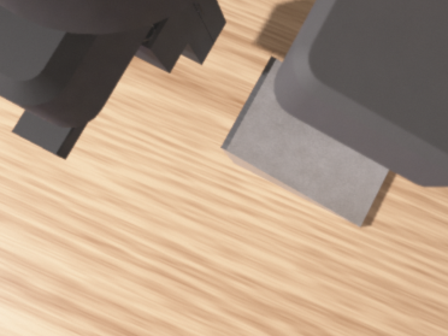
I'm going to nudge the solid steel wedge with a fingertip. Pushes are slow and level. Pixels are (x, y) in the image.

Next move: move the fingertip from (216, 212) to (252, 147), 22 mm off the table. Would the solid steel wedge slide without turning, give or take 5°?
No
